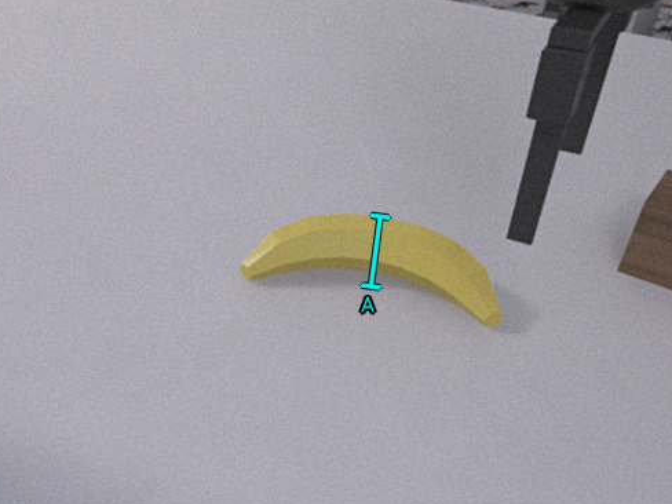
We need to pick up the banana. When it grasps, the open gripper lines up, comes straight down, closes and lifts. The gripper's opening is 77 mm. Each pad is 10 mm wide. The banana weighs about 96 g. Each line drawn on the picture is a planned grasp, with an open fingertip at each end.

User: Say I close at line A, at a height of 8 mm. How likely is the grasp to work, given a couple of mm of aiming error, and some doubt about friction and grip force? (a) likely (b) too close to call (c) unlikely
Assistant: a
